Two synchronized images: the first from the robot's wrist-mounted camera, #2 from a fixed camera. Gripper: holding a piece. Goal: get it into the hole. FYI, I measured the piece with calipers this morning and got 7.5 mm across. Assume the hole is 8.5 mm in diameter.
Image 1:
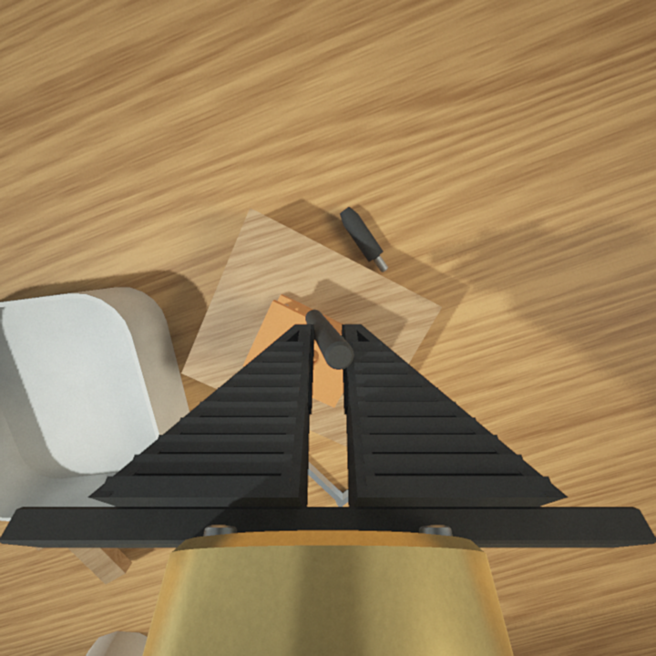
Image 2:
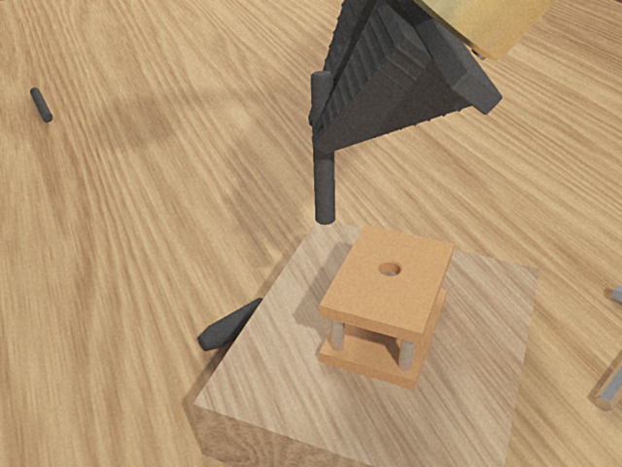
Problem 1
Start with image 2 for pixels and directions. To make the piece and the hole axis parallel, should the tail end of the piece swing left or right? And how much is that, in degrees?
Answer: Right, 2.2°

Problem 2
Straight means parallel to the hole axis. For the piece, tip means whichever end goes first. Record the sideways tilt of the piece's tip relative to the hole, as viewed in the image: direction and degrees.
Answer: Right, 2.2°

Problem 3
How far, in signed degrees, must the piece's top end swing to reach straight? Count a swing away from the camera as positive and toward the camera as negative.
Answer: -9.3°

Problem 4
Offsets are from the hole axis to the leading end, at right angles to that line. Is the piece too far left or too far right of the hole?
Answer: left
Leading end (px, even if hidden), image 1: (313, 317)
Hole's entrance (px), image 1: (310, 357)
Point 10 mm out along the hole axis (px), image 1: (309, 363)
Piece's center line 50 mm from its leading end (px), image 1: (336, 352)
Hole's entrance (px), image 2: (389, 267)
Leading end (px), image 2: (325, 221)
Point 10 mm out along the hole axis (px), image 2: (391, 247)
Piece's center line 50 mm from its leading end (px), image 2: (322, 85)
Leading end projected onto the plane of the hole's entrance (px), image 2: (325, 266)
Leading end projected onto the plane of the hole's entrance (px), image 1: (315, 309)

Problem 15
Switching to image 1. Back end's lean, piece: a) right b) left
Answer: a

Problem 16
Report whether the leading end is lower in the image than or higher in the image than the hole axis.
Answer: Higher

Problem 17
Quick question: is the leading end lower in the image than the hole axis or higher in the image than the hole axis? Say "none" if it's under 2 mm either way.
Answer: Higher
